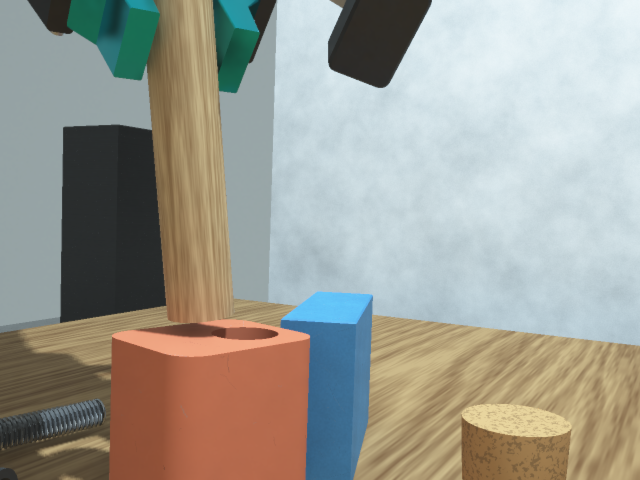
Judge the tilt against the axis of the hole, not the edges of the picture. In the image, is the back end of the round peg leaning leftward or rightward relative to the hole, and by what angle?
Leftward, 6°

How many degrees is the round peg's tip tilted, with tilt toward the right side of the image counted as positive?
6°

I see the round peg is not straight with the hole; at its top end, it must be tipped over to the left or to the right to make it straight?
It must be tipped to the right.

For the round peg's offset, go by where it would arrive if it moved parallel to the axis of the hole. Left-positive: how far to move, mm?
-14.5 mm

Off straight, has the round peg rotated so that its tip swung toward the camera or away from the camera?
Away from the camera

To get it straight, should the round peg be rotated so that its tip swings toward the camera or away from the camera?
Toward the camera

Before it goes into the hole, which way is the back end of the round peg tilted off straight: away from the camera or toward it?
The back end is tilted 3° toward the camera.
